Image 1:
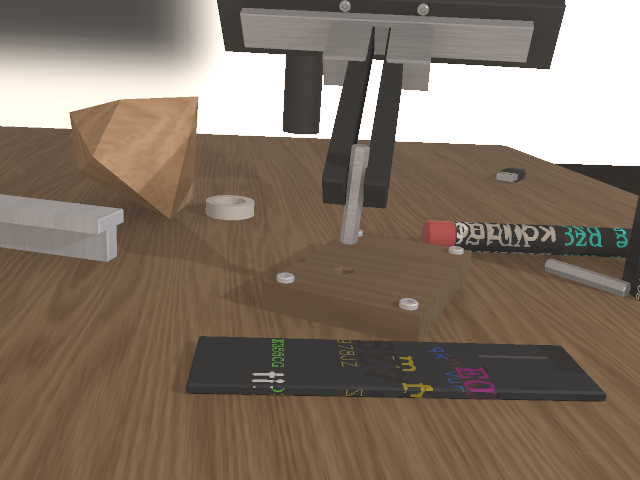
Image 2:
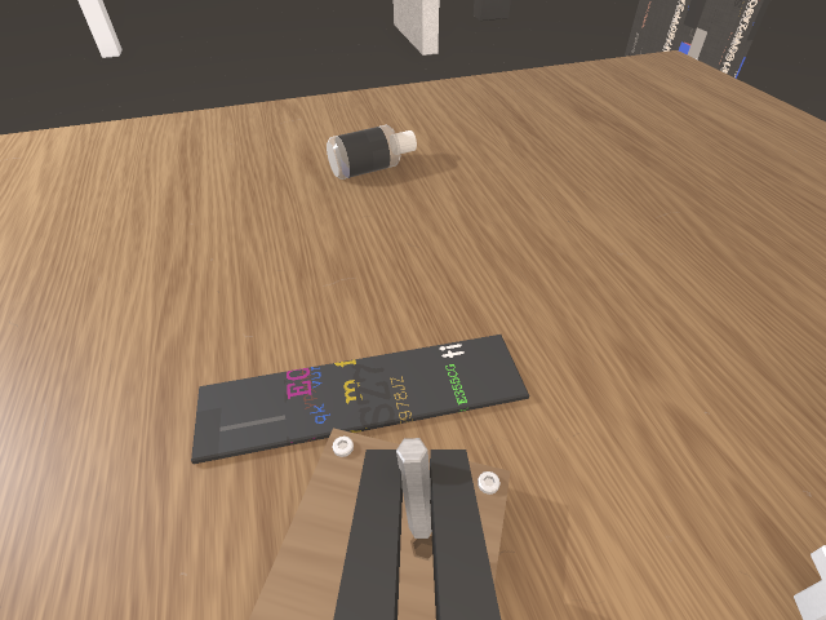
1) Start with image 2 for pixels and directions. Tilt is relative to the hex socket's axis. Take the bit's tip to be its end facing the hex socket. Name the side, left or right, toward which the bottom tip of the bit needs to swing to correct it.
left
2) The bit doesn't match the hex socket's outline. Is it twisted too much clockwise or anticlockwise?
anticlockwise
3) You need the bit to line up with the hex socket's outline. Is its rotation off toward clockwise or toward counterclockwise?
It's off toward counterclockwise.
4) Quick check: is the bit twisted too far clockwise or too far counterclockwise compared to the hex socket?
counterclockwise
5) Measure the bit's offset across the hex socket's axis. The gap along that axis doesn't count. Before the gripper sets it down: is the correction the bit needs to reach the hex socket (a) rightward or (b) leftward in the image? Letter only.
a
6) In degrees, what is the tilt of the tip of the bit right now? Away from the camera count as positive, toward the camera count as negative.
-2°
